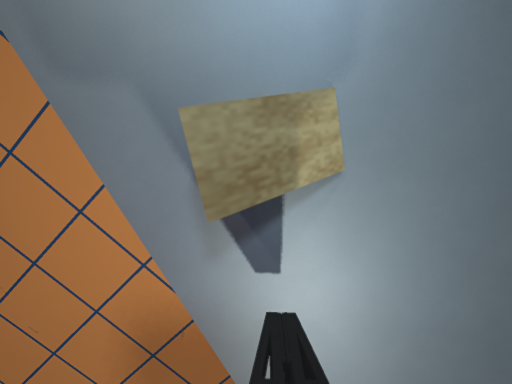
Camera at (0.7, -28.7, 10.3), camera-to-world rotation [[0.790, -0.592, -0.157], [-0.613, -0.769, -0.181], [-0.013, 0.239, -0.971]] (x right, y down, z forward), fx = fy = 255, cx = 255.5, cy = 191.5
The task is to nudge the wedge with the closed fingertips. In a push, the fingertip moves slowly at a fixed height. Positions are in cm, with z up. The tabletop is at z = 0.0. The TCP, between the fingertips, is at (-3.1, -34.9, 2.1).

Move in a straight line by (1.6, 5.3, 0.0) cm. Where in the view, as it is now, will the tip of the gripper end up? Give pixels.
(223, 191)

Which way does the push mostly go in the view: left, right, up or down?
up

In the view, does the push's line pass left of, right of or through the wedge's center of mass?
Left of it

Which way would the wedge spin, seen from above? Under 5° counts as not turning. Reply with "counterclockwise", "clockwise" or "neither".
clockwise
